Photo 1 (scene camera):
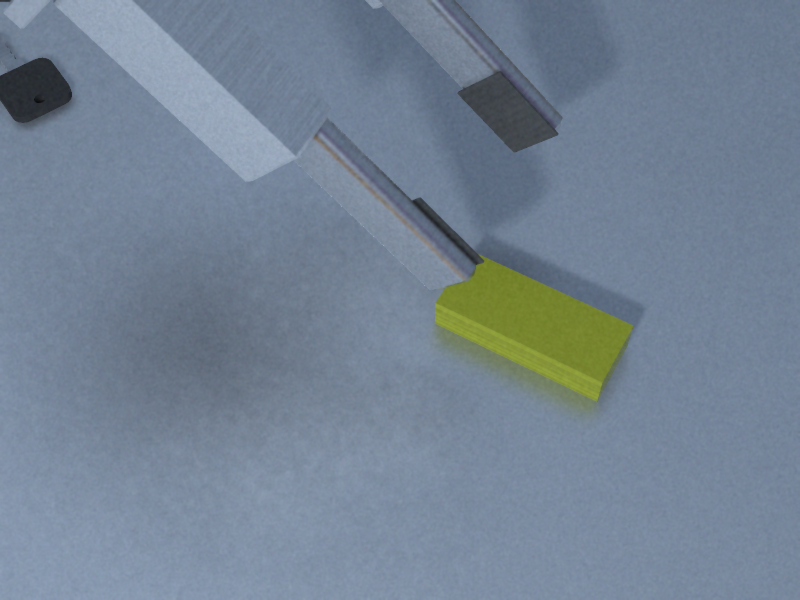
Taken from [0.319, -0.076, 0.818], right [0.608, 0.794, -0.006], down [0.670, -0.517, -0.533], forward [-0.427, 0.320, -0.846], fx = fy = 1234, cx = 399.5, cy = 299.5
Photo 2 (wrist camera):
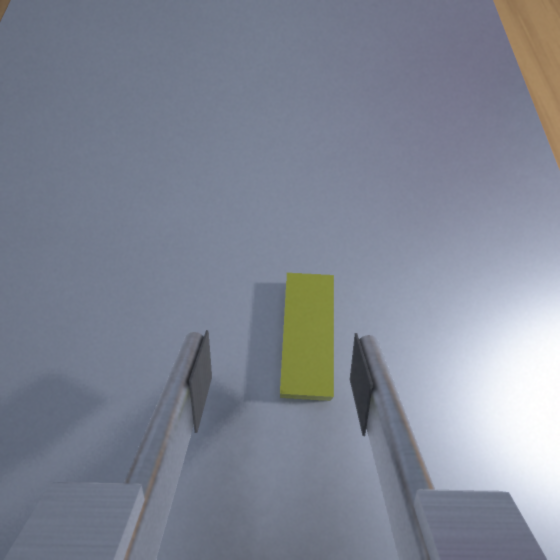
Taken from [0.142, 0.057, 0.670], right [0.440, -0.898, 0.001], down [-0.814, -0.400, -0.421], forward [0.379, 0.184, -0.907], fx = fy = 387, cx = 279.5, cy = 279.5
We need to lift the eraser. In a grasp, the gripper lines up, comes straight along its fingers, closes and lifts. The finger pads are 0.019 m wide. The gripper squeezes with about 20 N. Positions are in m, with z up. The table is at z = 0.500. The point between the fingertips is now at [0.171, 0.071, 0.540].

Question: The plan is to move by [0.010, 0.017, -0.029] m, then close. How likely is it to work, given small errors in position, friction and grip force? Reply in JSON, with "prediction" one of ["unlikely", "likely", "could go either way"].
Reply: {"prediction": "unlikely"}

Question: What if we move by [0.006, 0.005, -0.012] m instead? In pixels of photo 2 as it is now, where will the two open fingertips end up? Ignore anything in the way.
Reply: [211, 341] and [339, 343]

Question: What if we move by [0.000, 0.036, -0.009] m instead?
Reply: [131, 318] and [258, 320]

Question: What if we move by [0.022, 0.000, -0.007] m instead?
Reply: [242, 307] and [370, 310]

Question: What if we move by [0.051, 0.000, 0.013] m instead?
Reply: [276, 219] and [410, 221]

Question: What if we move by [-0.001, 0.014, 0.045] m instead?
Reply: [127, 287] and [327, 290]
